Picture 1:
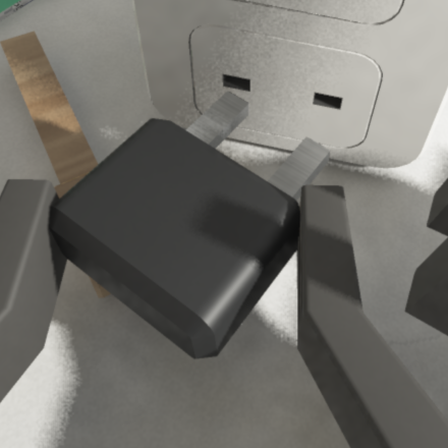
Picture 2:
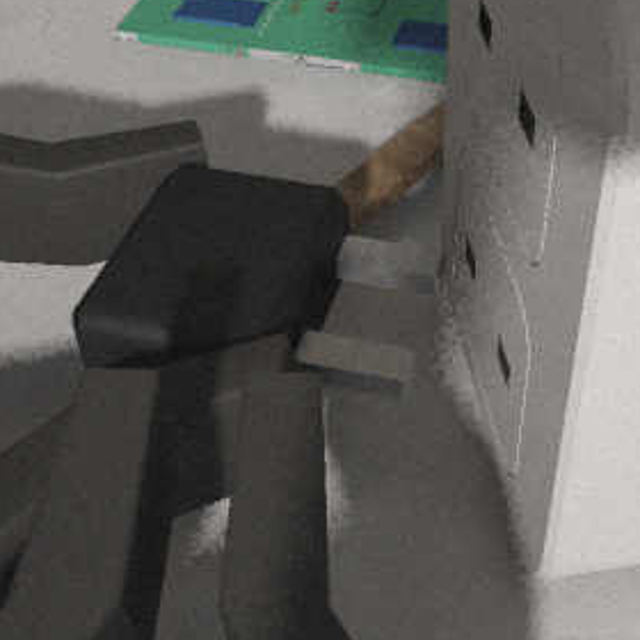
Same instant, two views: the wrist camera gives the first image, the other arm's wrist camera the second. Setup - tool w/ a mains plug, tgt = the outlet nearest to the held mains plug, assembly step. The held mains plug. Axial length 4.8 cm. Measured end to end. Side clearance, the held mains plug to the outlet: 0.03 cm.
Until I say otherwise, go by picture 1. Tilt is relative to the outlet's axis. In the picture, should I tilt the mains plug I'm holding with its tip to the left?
Yes
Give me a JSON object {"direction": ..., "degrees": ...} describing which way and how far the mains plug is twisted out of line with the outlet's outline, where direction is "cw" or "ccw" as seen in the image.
{"direction": "ccw", "degrees": 2}
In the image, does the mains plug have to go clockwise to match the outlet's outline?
Yes.
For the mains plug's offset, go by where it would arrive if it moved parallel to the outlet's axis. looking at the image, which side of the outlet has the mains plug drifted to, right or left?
right
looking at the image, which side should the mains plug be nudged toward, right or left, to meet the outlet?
left
